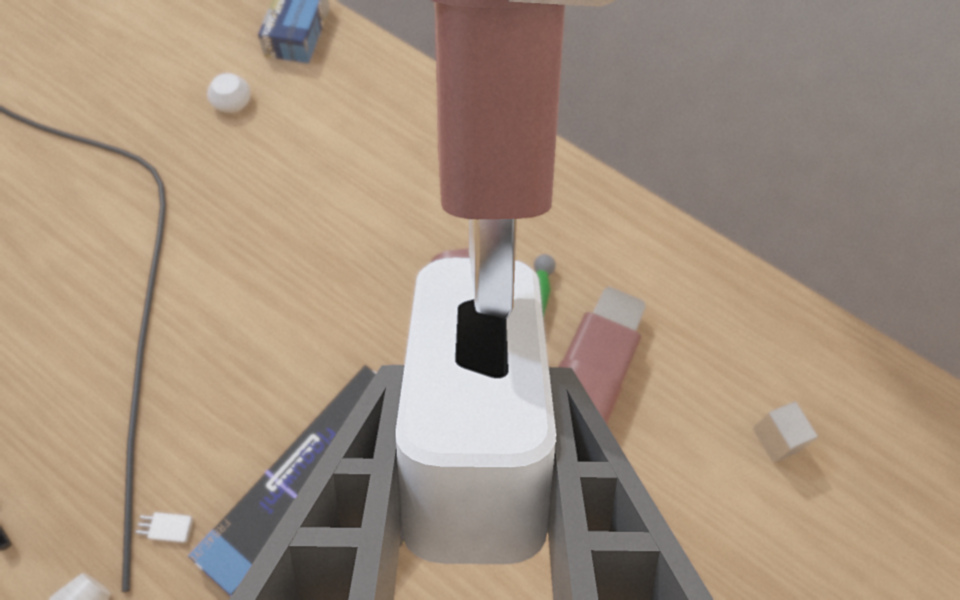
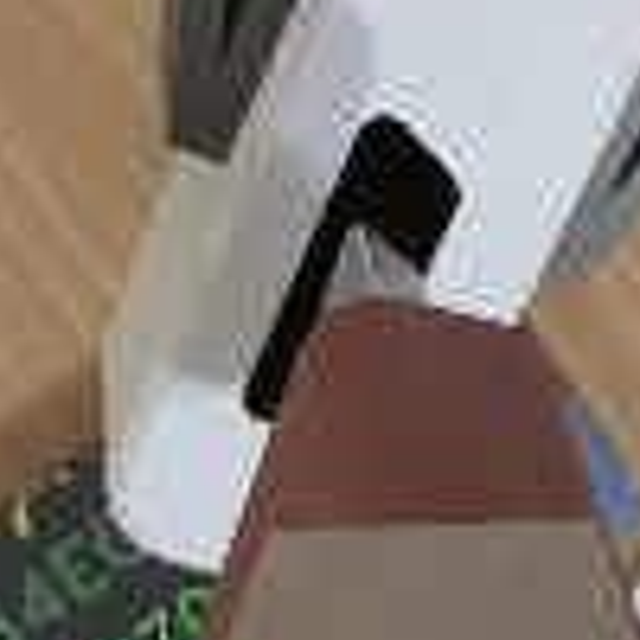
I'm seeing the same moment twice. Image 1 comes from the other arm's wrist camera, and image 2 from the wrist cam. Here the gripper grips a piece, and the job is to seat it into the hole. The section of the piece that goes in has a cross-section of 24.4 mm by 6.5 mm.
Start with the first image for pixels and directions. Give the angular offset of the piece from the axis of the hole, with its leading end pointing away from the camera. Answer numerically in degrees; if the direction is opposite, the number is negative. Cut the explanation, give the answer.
0
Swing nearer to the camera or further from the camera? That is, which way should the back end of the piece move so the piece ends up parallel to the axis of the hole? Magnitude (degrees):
0°
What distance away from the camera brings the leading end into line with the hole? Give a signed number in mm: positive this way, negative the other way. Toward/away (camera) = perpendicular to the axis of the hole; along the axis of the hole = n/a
-2
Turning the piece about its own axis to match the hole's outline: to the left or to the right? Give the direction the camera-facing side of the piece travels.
left
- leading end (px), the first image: (488, 287)
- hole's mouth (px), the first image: (481, 332)
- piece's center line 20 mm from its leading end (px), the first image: (490, 186)
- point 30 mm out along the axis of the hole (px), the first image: (484, 183)
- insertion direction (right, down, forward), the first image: [-0.01, 0.84, 0.54]
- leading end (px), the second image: (340, 358)
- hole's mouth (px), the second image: (356, 284)
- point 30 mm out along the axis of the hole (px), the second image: (401, 492)
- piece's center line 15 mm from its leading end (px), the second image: (361, 464)
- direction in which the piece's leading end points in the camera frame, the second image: [-0.13, -0.55, 0.83]
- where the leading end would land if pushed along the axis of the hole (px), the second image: (330, 305)
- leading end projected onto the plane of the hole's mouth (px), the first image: (488, 325)
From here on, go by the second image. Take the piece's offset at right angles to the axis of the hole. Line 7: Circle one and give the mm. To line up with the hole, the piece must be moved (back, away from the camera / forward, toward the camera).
Forward, toward the camera, 1 mm
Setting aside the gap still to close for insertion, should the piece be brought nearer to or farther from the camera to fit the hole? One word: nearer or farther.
nearer
